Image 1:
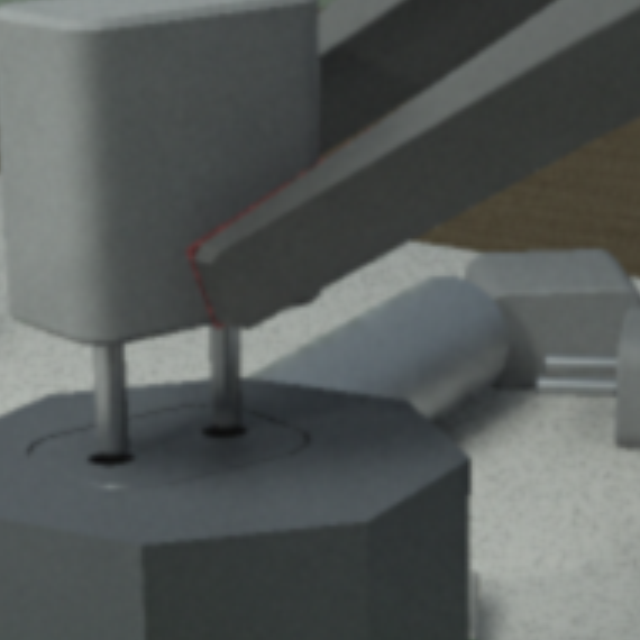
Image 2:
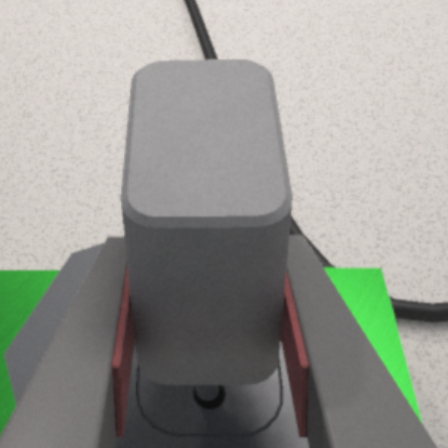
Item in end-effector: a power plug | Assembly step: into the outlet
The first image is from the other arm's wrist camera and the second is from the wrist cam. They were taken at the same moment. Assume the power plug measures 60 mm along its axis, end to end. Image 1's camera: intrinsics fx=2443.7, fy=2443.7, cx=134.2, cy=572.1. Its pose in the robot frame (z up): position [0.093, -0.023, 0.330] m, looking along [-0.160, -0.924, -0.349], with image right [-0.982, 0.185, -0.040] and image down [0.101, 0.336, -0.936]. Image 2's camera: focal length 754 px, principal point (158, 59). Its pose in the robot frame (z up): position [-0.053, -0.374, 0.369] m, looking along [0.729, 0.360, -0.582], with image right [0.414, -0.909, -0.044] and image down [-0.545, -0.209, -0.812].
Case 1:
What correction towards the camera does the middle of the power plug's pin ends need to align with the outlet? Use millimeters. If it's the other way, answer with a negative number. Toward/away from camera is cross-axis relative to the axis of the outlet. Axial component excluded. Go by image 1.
0
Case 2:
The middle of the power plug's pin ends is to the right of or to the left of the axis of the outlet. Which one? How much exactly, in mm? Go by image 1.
0 mm
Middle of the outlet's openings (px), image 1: (169, 444)
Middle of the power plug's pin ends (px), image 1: (171, 438)
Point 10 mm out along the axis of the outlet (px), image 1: (166, 374)
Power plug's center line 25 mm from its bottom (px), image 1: (164, 260)
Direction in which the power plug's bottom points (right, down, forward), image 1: [0.04, 0.94, 0.35]
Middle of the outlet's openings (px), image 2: (208, 350)
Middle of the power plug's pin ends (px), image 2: (206, 347)
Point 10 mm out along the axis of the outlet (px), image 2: (207, 320)
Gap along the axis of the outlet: 1 mm
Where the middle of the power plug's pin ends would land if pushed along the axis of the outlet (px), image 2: (206, 350)
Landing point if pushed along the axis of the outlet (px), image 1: (171, 445)
